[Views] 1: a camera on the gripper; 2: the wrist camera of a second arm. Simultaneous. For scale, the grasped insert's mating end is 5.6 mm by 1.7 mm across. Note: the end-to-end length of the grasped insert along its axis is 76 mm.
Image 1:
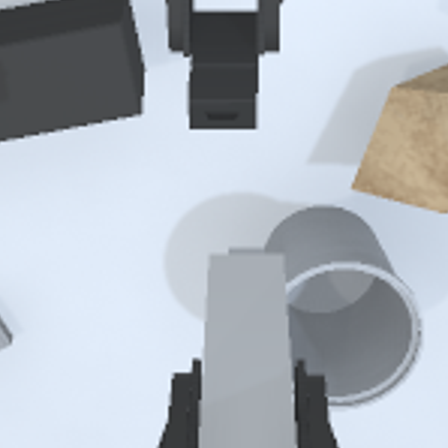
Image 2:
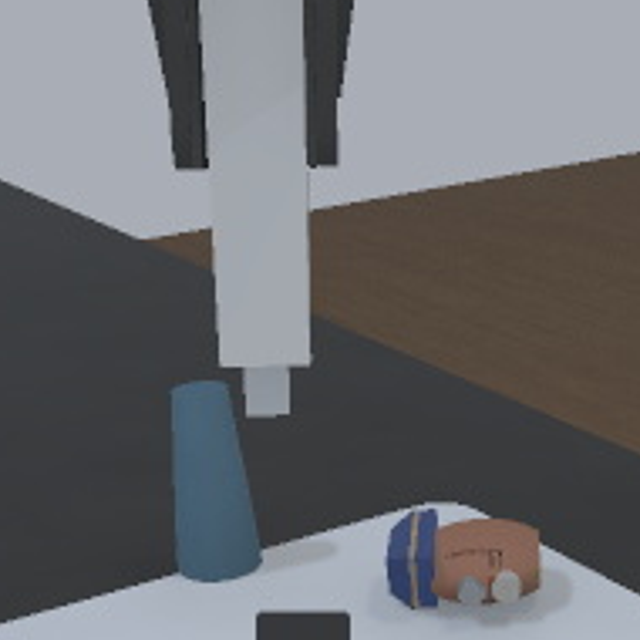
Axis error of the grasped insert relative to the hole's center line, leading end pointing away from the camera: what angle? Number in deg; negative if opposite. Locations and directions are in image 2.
15
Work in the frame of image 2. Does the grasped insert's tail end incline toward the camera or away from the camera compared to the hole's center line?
toward
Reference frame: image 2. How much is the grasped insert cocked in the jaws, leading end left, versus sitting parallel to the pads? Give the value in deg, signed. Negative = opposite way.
0
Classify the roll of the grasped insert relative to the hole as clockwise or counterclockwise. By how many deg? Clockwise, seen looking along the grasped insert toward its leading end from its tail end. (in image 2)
Hard to tell from this view: probably between 18° clockwise and 11° counterclockwise. A closer look or another angle would help.
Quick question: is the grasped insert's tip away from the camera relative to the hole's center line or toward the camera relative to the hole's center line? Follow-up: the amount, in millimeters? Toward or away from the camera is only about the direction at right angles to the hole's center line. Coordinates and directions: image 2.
away, 4 mm
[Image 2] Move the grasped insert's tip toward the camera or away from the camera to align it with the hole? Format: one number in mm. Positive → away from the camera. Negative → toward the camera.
-4
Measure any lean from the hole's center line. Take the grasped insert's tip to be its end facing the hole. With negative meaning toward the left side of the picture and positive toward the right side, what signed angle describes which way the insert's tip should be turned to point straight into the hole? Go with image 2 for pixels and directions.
-2°
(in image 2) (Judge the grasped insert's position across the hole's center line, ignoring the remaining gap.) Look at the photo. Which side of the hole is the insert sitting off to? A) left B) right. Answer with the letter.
A
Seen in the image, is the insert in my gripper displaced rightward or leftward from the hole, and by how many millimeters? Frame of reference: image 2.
Leftward, 4 mm
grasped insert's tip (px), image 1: [246, 251]
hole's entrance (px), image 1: [222, 116]
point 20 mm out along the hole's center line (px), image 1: [217, 209]
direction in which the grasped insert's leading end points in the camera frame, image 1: [0.02, -0.56, 0.83]
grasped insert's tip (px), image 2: [268, 414]
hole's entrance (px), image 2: [303, 612]
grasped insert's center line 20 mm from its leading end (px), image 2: [262, 253]
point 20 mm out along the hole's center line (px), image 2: [303, 450]
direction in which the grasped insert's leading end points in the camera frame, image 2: [0.03, 0.98, 0.17]
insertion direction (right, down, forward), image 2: [0.00, 1.00, -0.08]
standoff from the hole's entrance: 25 mm
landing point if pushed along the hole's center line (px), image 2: [268, 614]
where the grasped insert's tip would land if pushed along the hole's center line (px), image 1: [249, 134]
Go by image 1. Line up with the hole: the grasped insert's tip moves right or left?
left
